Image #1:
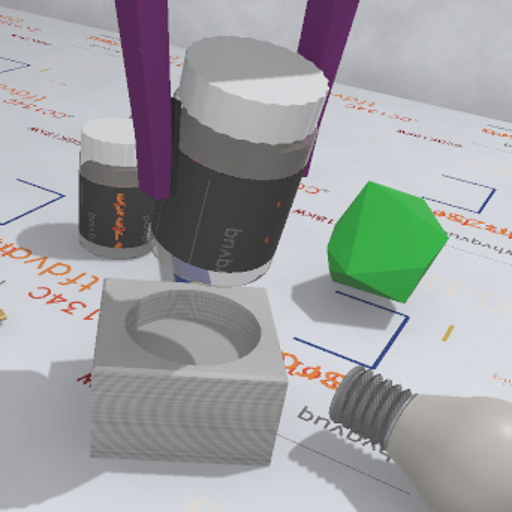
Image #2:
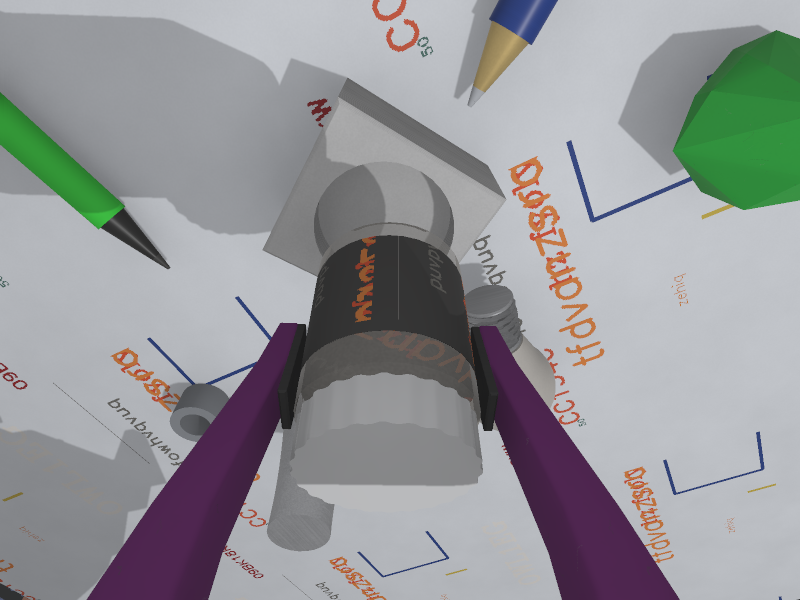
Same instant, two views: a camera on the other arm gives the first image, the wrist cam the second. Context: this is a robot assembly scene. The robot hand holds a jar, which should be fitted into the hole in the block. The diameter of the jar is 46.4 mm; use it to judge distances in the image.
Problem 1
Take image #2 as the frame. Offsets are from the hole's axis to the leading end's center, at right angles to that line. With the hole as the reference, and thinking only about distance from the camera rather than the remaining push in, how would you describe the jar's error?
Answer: Further from the camera than the target
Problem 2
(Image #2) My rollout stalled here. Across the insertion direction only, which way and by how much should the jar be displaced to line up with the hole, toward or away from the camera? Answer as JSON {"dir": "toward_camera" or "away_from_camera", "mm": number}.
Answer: {"dir": "toward_camera", "mm": 1}
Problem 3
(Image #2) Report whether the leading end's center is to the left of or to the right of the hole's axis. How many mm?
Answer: 2 mm right
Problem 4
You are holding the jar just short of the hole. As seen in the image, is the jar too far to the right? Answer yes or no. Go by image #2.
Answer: Yes
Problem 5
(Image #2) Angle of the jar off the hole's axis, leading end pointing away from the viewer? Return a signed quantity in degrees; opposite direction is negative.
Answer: -12
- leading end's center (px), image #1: [209, 249]
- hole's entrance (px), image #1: [193, 324]
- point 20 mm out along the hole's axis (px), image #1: [198, 280]
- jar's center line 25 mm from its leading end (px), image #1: [224, 190]
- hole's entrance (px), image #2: [384, 231]
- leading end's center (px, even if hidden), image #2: [389, 276]
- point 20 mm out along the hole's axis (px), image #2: [383, 255]
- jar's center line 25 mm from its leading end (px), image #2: [388, 333]
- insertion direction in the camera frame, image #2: [-0.01, -0.54, 0.84]
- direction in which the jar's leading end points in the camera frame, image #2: [0.00, -0.70, 0.71]
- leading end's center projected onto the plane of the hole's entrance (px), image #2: [390, 234]
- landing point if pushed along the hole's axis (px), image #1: [199, 324]
